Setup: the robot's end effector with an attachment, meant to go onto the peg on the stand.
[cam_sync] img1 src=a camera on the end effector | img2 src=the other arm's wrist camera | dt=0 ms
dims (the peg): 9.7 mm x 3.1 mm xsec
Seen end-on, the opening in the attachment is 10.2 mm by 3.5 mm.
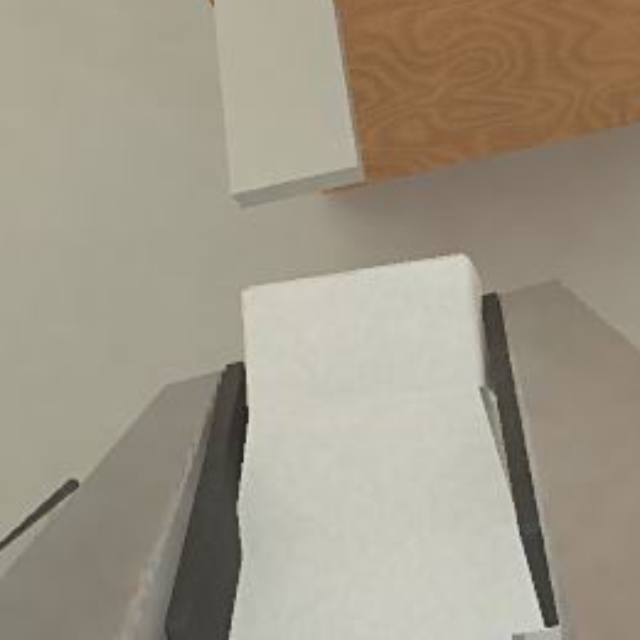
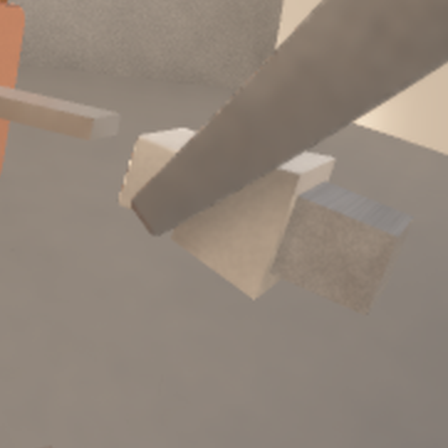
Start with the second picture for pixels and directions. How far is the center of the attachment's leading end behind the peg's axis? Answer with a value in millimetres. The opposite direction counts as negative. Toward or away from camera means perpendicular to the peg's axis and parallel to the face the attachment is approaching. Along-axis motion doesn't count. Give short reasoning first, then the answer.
The second picture: leading end at [151, 163], peg at [105, 126]
The first picture: leading end at [364, 282], peg at [299, 187]
Let g be the gap along the axis, d the offset away from the second picture's camera, and s the offset downward in the second picture
s ≈ 3.5 mm
In the second picture it looks 7.6 mm out along the axis: 0.93 g + 0.37 d - 0.01 s = 7.6
In the first picture it looks 3.9 mm across the axis (right is positive): 1.0 d - 0.01 s = 3.9
Solving: g = 6.6 mm, d = 3.9 mm
Answer: 3.9
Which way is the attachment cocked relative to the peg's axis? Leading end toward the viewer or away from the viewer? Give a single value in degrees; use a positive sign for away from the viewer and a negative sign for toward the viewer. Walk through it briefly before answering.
If it were straight, the attachment would be seen about 72° from end-on
It's seen about 70° from end-on
Its tail end leans 72 - 70 = 2° toward the viewer, so its leading end points away from the viewer
Answer: 2
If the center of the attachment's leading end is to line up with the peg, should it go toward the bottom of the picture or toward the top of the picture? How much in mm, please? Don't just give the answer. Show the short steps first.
Leading end at [151, 163], peg at [105, 126]
Gap along the axis ≈ 6.6 mm
Pushed straight on, it lands at [109, 153]
Its miss has a component of 24.6 px toward the bottom of the picture
Scale that way ≈ 7.06 px/mm
Offset = 24.6 / 7.06 = 3.5 mm
Answer: 3.5 mm up
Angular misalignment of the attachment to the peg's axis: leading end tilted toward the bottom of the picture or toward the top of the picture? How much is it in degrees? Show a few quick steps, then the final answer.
Leading end at [151, 163]
30 mm back along its center line: [347, 245]
If it were straight, that would be at [358, 216]
The difference has a component of 30.2 px toward the bottom of the picture
At about 7.72 px/mm, that's 30.2 / 7.72 = 3.9 mm
Its tail end leans asin(3.9 / 30) = 7° that way, so its leading end points toward the top of the picture
Answer: 7° up
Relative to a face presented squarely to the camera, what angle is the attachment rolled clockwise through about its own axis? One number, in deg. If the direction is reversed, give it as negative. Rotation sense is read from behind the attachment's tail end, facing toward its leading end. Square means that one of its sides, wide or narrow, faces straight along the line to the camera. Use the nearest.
-14
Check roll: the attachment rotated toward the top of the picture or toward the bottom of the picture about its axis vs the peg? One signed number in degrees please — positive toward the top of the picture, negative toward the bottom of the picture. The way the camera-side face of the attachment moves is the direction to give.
0
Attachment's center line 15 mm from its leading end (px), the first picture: [387, 511]
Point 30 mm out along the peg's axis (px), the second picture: [314, 177]
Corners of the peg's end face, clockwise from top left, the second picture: [93, 118], [120, 113], [117, 134], [89, 140]
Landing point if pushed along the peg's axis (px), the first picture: [351, 197]
